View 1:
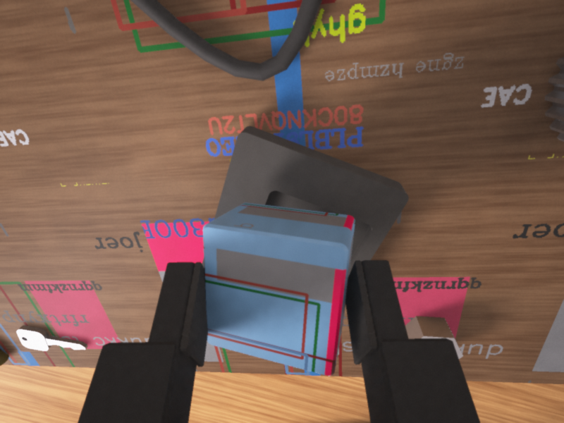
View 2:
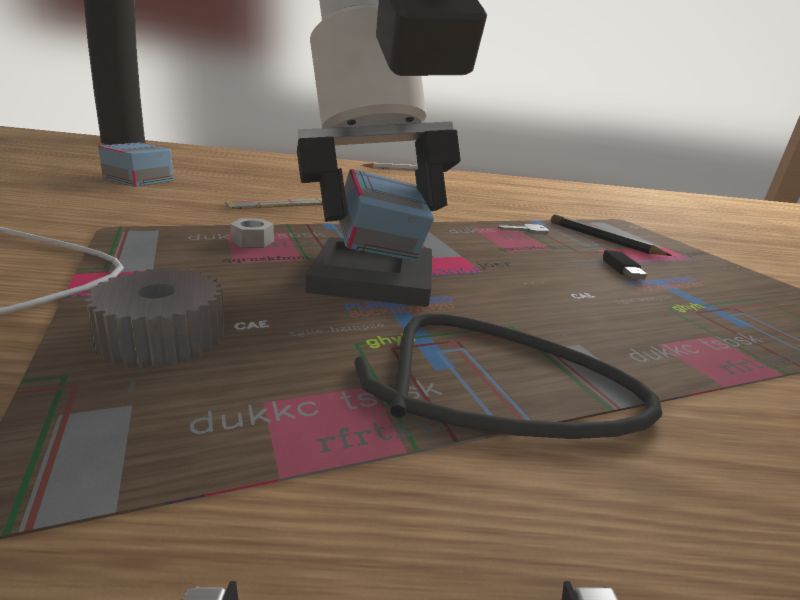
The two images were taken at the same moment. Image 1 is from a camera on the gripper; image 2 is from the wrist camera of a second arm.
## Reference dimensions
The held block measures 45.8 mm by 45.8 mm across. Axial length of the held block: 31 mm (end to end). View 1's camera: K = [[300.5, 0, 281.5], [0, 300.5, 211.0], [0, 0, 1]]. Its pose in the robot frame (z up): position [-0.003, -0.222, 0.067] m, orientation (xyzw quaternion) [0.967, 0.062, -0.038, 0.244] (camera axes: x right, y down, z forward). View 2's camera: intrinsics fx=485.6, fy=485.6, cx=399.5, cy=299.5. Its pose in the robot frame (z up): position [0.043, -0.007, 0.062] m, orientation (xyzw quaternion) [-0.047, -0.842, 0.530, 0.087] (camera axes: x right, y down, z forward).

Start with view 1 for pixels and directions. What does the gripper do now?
Swing the held block's back end 12° right and 12° away from the camera, pivoting on its leading end. Twist it 19° clockwise, as seen from its back end. Shift the held block 4.0 mm right and 4.4 mm away from the camera. Then guide it straight in.
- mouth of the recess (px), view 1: x=303, y=250
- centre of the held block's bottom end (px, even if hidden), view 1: x=292, y=261
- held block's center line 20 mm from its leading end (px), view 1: x=278, y=285
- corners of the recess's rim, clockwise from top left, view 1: x=271, y=188, x=374, y=226, x=329, y=301, x=240, y=270
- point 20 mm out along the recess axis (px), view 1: x=301, y=278
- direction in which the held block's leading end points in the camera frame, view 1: [0.29, -0.26, 0.92]
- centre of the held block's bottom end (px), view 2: x=375, y=236
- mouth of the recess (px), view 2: x=366, y=256
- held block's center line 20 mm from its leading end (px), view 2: x=385, y=208
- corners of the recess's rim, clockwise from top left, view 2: x=336, y=240, x=404, y=248, x=400, y=273, x=322, y=264
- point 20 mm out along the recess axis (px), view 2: x=368, y=226
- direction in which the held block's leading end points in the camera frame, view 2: [-0.33, 0.78, 0.53]
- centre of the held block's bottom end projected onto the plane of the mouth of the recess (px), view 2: x=373, y=258
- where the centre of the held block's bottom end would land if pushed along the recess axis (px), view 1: x=295, y=241
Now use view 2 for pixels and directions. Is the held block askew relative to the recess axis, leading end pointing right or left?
left
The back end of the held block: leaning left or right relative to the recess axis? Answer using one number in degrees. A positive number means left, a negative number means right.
-14
